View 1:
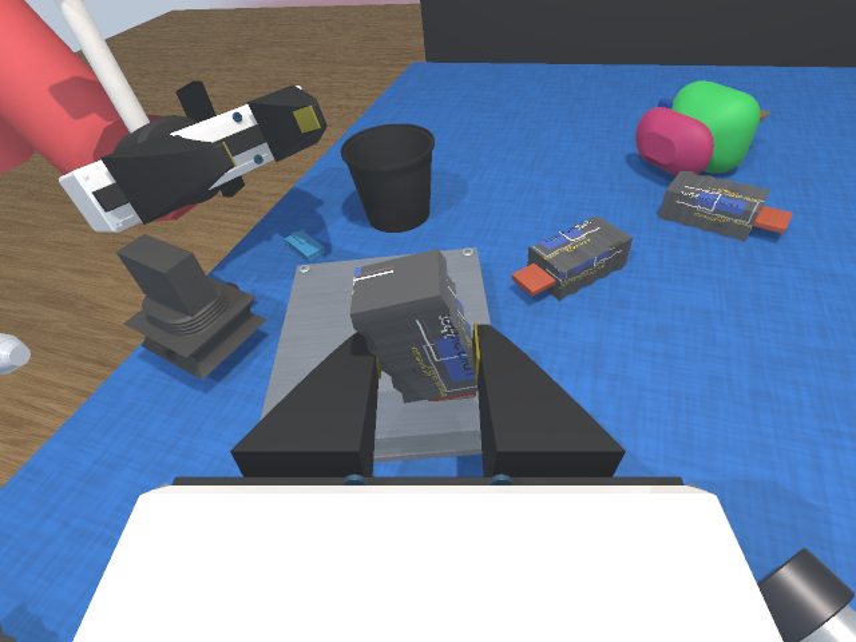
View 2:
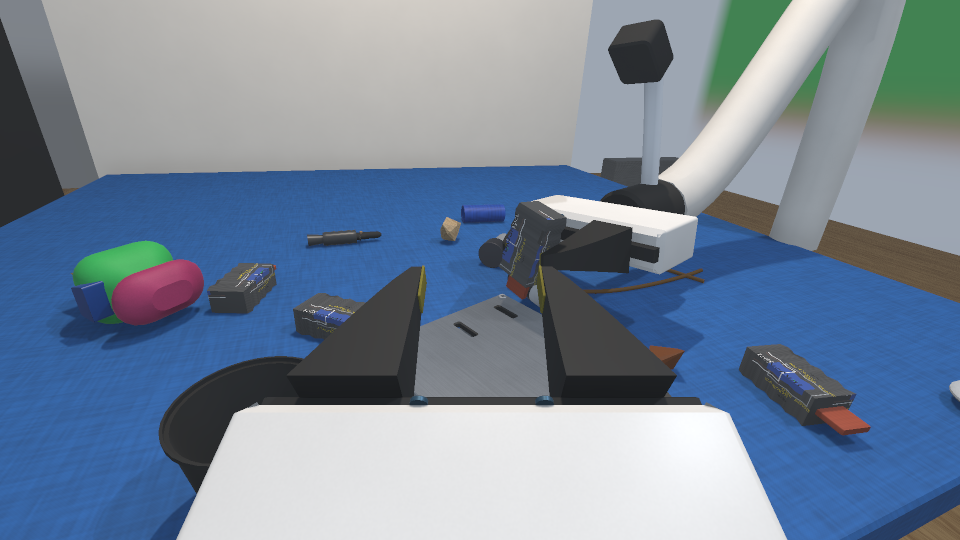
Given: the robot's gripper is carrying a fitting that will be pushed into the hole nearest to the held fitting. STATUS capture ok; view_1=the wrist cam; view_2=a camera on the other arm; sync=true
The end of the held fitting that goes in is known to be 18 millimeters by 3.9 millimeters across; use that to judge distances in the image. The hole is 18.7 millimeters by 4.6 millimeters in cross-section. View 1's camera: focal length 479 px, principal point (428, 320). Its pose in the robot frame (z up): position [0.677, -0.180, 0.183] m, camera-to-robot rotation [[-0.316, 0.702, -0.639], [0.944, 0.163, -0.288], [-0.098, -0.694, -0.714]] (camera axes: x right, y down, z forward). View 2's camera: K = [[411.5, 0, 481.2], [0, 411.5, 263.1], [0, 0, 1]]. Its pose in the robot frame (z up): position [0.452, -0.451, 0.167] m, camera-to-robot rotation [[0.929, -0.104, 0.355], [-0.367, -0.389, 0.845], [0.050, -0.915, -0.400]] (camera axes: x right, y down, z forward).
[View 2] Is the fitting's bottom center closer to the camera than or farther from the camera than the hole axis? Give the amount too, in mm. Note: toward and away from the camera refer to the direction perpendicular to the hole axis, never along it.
7.0 mm farther

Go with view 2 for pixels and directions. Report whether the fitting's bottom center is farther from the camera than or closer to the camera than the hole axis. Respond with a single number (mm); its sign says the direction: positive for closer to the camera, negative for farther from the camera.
-7.0

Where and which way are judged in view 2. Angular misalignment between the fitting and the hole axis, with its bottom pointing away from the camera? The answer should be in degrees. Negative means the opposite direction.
4

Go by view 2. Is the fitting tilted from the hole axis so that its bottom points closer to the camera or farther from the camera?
farther

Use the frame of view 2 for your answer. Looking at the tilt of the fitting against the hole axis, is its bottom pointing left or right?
left

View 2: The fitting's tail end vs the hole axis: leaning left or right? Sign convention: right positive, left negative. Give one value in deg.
11
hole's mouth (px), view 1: (451, 393)
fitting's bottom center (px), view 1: (451, 394)
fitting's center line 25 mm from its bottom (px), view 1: (433, 357)
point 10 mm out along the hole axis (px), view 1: (449, 378)
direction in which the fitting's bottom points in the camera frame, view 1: [0.29, 0.61, 0.74]
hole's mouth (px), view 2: (505, 311)
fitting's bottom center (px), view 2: (515, 292)
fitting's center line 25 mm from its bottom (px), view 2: (525, 262)
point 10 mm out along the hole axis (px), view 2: (506, 299)
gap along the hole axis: 12.4 mm
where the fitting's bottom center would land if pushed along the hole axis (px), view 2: (514, 307)
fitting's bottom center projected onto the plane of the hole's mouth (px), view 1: (453, 412)
